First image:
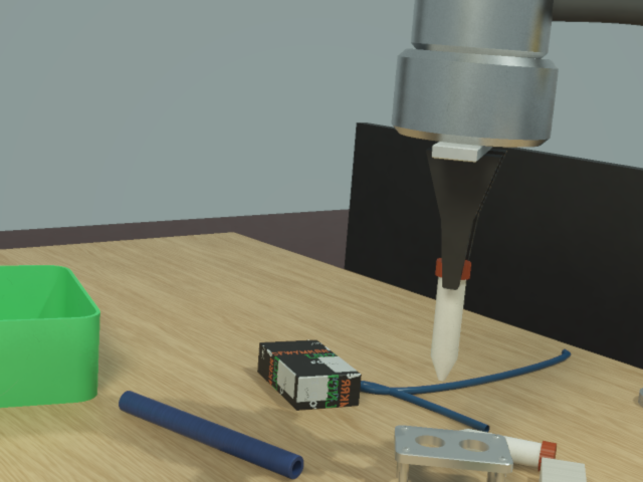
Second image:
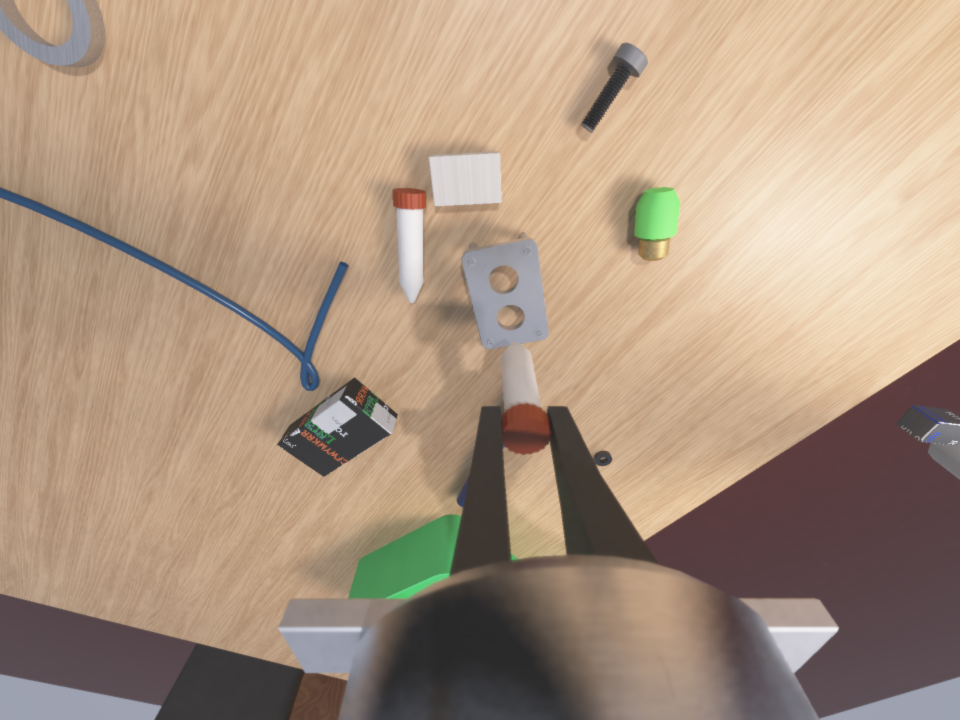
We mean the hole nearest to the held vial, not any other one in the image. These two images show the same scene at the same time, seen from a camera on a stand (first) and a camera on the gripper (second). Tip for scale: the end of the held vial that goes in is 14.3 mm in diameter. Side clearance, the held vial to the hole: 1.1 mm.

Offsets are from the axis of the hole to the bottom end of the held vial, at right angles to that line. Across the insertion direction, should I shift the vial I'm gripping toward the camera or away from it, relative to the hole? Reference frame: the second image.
I should shift it away from the camera.
